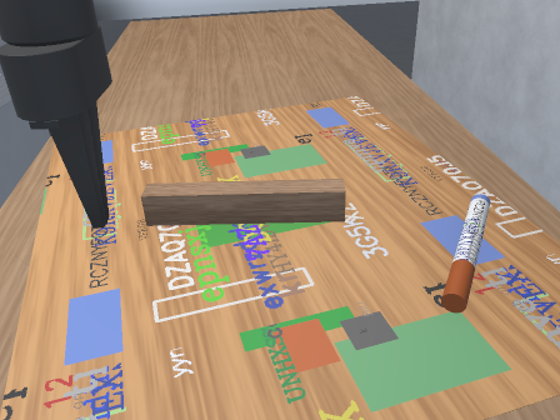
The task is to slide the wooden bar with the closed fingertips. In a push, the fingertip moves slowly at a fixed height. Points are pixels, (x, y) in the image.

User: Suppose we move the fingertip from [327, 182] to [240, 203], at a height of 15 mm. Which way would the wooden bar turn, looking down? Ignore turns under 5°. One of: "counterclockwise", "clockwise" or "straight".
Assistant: clockwise
